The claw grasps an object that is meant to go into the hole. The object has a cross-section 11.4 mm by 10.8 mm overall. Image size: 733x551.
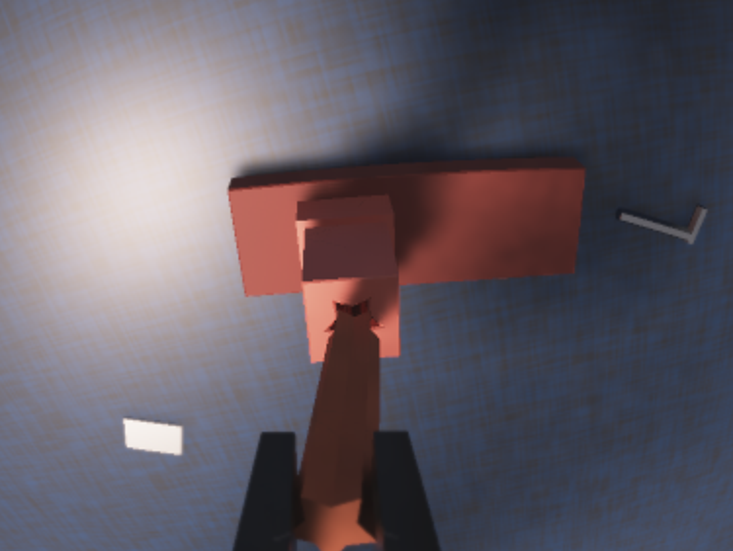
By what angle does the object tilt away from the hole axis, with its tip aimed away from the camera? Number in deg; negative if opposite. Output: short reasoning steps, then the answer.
If it were straight, the object would be seen about 34° from end-on
It's seen about 22° from end-on
Its tail end leans 34 - 22 = 12° closer to the camera, so its tip points farther from the camera
Answer: 12

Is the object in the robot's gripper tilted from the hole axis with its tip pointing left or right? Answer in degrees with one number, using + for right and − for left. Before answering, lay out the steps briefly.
Tip at [354, 331]
50 mm back along its center line: [338, 464]
If it were straight, that would be at [368, 515]
The difference has a component of 25.1 px left
At about 6.85 px/mm, that's 25.1 / 6.85 = 3.7 mm
Its tail end leans asin(3.7 / 50) = 4° that way, so its tip points right
Answer: 4

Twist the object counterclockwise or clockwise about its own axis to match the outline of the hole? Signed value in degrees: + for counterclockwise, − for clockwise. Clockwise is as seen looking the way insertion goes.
4
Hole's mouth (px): [353, 321]
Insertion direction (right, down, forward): [0.03, -0.54, 0.84]
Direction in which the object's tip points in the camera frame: [0.13, -0.36, 0.92]
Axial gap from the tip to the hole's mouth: 3.7 mm
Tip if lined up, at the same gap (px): [354, 330]
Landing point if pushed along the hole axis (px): [353, 321]
